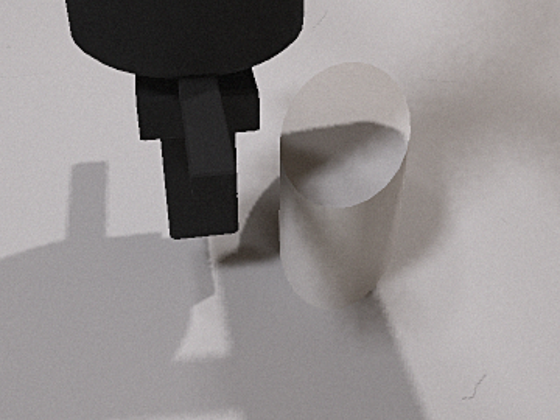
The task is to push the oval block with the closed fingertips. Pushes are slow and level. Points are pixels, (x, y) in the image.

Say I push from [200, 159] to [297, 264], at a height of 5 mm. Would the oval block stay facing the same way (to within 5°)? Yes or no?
No
